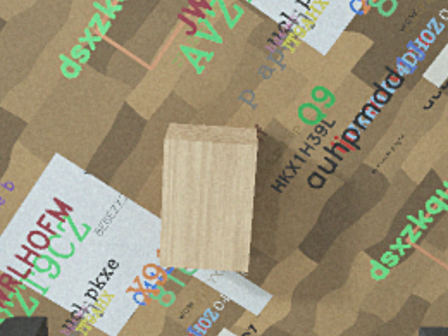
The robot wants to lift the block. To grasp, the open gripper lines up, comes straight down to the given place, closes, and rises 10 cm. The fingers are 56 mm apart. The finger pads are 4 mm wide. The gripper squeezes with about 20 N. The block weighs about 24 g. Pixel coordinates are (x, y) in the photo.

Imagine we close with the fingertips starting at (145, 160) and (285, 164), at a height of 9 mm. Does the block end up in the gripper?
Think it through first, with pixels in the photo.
Way in: clear.
The fingers overlap it by 13 mm from their tips.
Width at the pads: 35 mm
Once gripped, the pads press on it head-on.
Weight: about 24 g
Center of mass: (208, 196), 14 mm horizontally from the middle of where it's gripped
The pads can hold that.
Answer: Yes
